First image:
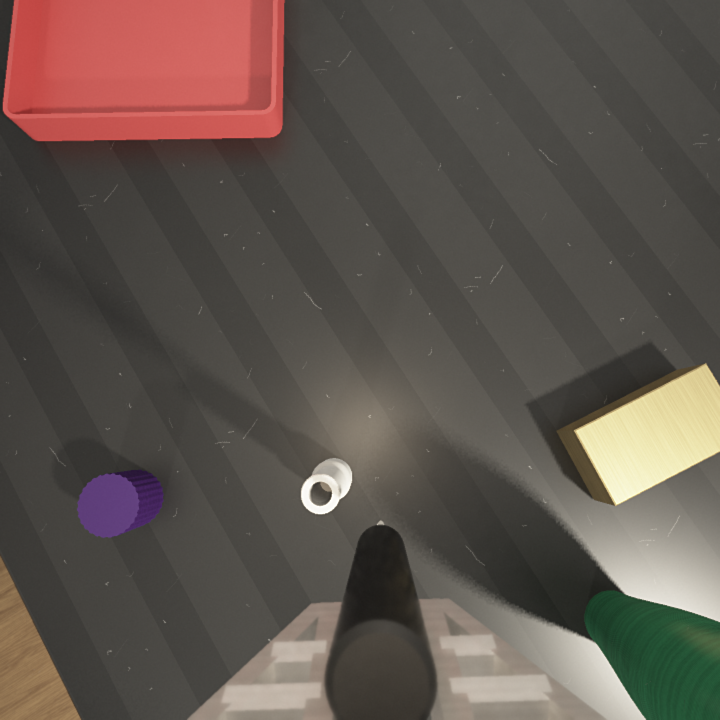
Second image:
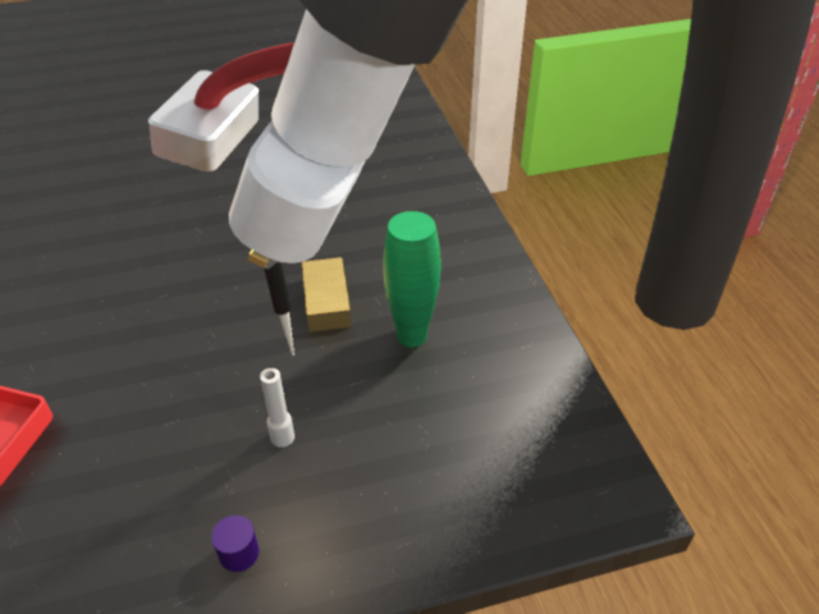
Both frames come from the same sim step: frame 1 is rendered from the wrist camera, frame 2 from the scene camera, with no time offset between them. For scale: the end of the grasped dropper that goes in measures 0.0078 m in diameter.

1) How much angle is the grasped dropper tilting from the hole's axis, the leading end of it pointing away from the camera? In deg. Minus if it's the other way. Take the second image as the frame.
1
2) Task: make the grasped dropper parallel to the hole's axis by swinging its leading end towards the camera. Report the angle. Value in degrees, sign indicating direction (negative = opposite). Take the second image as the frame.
1
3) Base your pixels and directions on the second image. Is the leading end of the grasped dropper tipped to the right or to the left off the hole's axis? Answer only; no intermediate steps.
Right
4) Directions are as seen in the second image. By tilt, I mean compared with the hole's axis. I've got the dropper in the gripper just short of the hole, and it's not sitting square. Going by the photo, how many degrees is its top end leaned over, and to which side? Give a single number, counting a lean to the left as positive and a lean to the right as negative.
2°
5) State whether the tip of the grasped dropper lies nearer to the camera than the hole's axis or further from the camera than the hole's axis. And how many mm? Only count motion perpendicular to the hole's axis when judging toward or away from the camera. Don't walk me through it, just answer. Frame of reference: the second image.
13.6 mm further
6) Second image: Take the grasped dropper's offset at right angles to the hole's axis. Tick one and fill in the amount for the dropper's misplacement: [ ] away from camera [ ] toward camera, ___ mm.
Away from camera, 13.6 mm
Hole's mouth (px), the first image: (320, 493)
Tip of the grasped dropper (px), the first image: (380, 522)
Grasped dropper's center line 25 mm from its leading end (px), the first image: (380, 534)
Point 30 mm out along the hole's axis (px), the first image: (311, 505)
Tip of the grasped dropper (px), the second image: (293, 354)
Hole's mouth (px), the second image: (269, 375)
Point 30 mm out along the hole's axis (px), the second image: (264, 347)
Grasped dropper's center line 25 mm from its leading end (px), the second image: (288, 332)
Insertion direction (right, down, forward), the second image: [0.00, 0.71, 0.70]
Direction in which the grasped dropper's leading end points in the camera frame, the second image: [0.04, 0.70, 0.71]
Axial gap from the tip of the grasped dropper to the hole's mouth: 2.5 mm
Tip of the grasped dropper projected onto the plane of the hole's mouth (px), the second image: (293, 356)
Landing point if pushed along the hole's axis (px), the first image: (380, 521)
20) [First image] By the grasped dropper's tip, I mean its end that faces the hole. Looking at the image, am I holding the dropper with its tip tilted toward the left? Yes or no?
No
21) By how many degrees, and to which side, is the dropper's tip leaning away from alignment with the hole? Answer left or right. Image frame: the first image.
2 degrees, right
